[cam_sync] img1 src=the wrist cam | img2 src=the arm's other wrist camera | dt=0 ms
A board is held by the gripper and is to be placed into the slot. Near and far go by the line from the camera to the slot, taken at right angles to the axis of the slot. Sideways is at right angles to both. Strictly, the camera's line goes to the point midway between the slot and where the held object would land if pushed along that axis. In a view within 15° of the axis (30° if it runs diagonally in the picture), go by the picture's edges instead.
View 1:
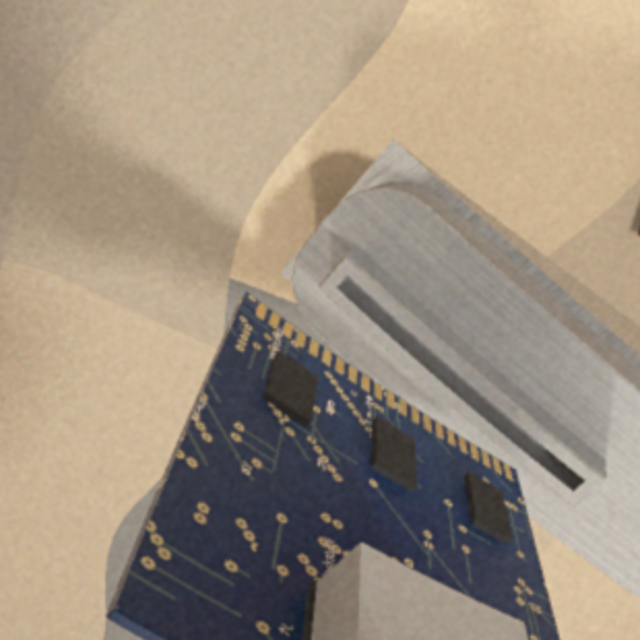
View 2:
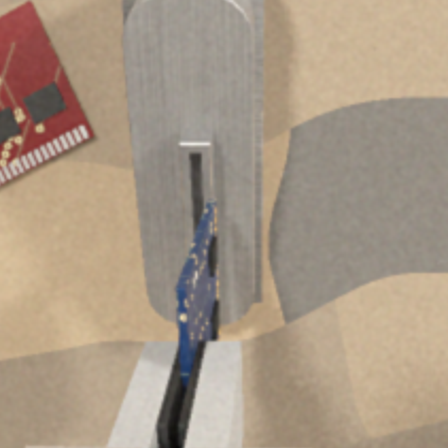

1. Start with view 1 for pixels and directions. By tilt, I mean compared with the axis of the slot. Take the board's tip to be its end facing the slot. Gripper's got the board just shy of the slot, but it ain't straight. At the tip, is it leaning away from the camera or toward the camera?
Toward

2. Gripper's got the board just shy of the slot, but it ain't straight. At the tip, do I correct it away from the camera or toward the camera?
Away

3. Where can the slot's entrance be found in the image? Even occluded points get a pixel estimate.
(461, 388)

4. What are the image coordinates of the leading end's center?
(384, 393)

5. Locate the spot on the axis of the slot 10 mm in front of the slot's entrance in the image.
(449, 414)

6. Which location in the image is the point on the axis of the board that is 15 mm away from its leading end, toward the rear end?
(384, 459)

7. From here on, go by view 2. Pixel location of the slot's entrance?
(199, 241)

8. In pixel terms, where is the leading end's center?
(215, 296)

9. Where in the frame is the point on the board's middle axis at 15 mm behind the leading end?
(209, 323)

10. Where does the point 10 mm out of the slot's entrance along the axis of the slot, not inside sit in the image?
(196, 267)

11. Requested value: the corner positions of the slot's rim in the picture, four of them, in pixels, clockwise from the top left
(189, 152), (201, 152), (209, 318), (198, 318)

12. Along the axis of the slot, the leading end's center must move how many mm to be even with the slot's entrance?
10.0 mm

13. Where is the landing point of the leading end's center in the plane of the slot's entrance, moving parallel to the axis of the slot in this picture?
(217, 269)

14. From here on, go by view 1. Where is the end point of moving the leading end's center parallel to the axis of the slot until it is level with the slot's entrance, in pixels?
(401, 369)
